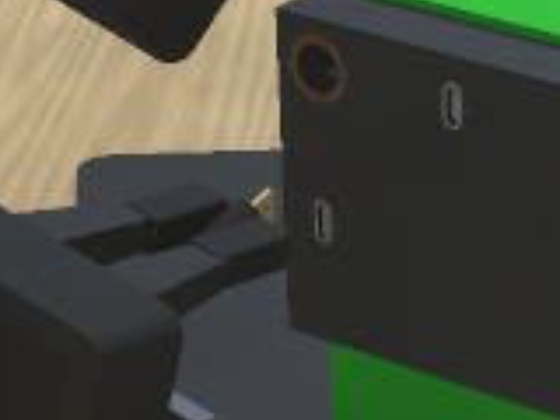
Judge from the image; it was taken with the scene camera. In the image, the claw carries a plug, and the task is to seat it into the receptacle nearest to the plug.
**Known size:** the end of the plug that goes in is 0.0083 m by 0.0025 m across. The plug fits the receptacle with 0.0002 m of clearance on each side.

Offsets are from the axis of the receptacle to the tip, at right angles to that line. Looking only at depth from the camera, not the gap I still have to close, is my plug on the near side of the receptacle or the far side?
It's on the near side.
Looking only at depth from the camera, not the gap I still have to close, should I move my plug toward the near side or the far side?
Toward the far side.
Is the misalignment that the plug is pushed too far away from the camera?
No
